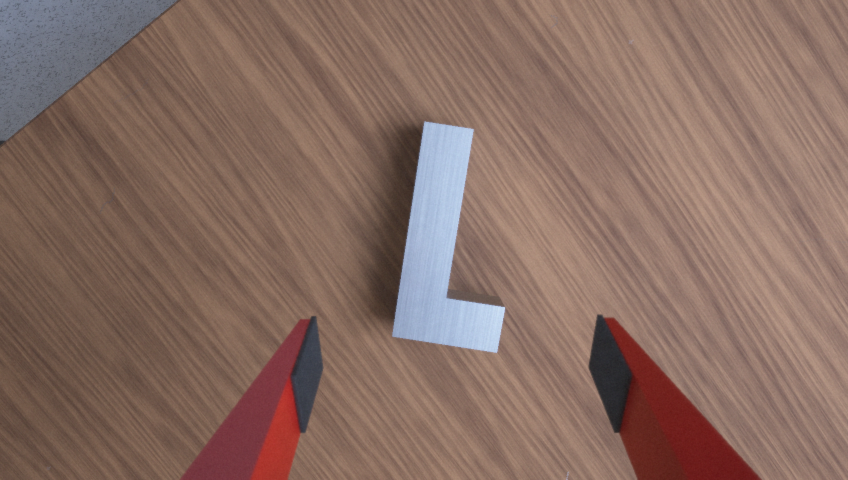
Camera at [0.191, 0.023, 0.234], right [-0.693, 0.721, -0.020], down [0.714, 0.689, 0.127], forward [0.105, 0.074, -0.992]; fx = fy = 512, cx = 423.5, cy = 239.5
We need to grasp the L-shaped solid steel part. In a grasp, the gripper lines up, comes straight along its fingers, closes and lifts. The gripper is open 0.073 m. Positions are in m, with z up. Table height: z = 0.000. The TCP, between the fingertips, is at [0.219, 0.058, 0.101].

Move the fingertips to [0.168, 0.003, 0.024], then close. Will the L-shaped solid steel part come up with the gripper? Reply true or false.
false

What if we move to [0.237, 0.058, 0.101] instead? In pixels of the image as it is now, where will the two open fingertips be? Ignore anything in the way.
[277, 386] and [545, 385]

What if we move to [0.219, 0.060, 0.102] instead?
[324, 348] and [598, 347]
